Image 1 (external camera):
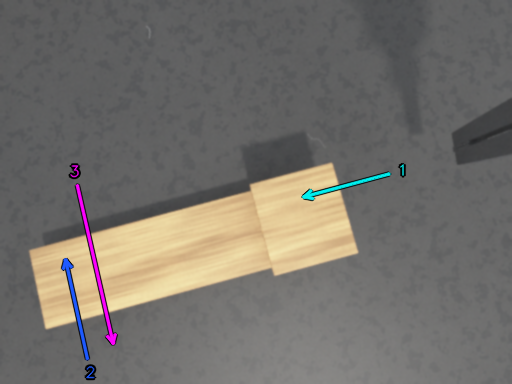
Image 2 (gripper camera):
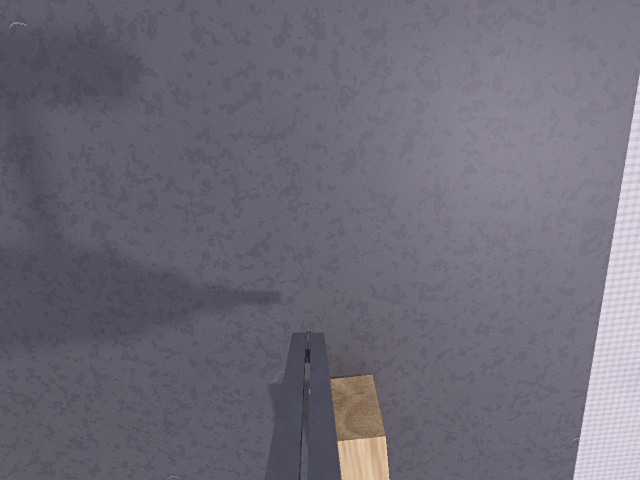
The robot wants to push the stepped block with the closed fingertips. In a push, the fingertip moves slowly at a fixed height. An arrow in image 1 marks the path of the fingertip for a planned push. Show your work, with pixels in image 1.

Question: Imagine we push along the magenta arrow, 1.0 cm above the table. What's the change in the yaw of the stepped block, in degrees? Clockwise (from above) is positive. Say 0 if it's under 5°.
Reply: Center of mass: (221, 239)
Path: (77, 185) to (113, 343)
Looking along the push, its line passes 7.1 cm right of the center of mass.
Pushing on the right turns it counterclockwise.
Answer: -36
